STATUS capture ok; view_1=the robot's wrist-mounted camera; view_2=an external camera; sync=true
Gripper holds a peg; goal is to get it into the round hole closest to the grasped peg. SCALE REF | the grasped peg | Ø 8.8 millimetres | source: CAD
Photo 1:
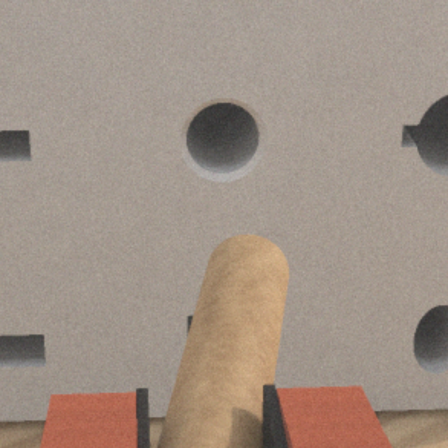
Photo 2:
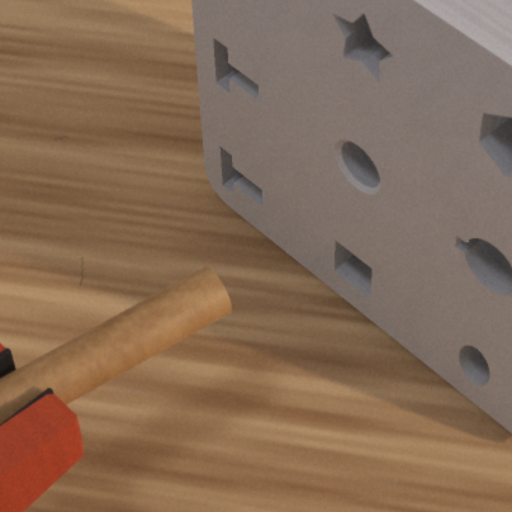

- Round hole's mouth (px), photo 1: (223, 140)
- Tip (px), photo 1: (247, 272)
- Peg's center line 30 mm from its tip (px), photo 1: (218, 415)
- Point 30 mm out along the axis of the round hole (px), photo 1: (242, 231)
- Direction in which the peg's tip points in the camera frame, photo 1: [0.15, -0.51, 0.85]
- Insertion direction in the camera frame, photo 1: [-0.03, -0.51, 0.86]
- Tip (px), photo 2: (217, 289)
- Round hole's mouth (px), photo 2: (357, 167)
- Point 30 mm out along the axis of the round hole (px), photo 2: (231, 264)
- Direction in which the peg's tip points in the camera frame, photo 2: [0.83, -0.47, 0.30]
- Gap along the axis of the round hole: 0.034 m
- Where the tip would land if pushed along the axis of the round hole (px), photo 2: (358, 180)
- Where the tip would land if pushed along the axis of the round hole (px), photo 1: (225, 165)
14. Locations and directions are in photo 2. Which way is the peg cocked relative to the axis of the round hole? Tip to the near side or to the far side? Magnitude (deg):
Near side, 5°
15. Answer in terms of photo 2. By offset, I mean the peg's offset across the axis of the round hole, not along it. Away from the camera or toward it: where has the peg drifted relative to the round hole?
Away from it
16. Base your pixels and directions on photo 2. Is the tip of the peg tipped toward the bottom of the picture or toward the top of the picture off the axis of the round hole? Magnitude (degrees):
Down, 8°
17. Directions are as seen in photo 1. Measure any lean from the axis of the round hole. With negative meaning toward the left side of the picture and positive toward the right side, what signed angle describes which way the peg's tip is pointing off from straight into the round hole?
+10°
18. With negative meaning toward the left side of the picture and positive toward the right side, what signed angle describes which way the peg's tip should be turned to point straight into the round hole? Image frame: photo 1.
-10°
